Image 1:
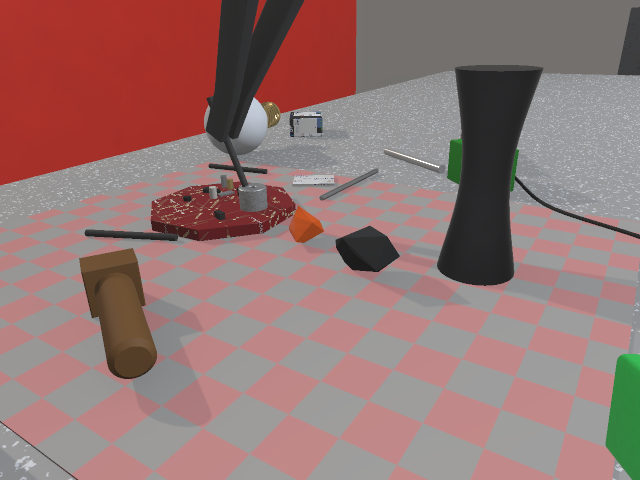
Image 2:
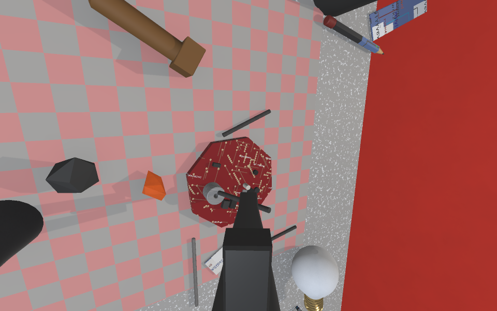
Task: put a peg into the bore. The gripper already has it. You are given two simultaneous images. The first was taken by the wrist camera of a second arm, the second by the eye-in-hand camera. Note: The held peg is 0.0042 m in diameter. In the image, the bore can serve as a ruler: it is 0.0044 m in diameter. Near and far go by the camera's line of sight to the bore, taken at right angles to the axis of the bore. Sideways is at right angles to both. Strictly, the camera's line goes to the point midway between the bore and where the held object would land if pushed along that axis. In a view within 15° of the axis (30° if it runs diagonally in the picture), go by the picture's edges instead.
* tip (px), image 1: [245, 186]
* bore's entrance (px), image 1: [252, 186]
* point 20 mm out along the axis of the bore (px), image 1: [249, 155]
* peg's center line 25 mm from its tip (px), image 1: [230, 148]
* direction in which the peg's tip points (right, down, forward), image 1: [0.34, 0.91, 0.24]
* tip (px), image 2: [219, 192]
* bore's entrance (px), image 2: [216, 196]
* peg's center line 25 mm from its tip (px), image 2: [238, 199]
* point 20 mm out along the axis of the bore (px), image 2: [224, 205]
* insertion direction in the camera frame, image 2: [-0.48, -0.22, 0.85]
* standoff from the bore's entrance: 0.9 mm
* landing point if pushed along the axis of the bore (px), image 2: [218, 192]
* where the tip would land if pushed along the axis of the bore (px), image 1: [245, 187]
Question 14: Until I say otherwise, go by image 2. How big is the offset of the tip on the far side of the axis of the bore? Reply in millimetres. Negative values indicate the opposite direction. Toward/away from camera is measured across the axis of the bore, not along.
-1.2
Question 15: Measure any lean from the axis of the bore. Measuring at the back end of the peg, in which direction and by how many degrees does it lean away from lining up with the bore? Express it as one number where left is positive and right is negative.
-19°
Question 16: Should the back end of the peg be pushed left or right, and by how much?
Left, 19°
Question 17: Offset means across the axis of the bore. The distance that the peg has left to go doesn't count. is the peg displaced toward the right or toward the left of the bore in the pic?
toward the right
